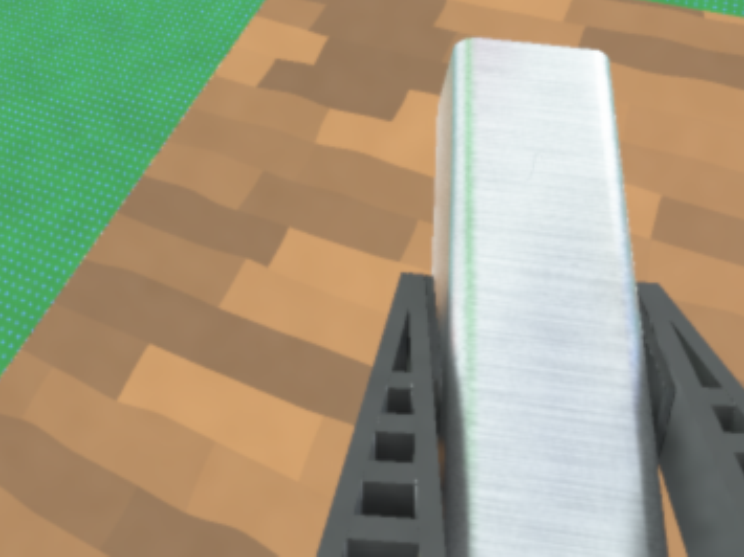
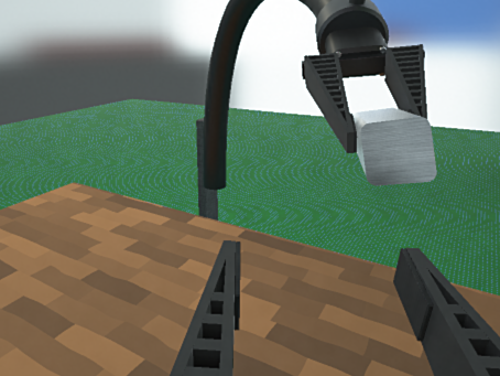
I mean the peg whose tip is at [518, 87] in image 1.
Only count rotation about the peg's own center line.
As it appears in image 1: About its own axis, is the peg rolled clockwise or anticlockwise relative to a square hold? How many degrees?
4 degrees clockwise
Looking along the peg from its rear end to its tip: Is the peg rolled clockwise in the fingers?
yes
